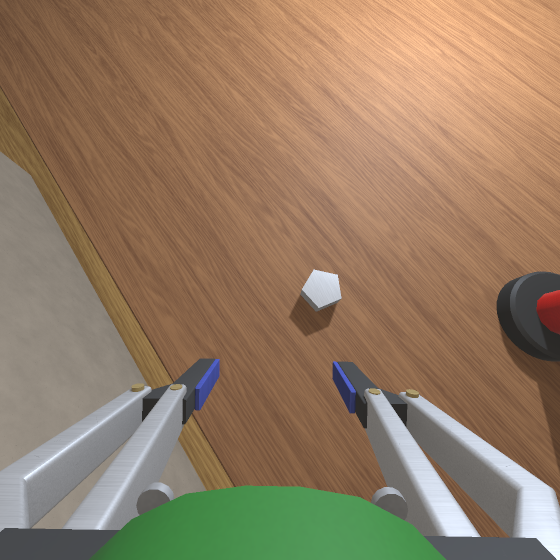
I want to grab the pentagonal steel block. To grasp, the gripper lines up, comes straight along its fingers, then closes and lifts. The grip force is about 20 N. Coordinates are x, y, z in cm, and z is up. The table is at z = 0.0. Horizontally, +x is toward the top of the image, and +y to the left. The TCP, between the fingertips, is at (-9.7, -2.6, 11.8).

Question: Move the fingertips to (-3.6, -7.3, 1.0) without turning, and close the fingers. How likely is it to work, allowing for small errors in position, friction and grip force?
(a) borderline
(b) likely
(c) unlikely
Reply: c

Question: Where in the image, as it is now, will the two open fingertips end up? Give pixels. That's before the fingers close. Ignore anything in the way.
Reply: (292, 305) and (353, 306)

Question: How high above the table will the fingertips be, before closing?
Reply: 1.0 cm
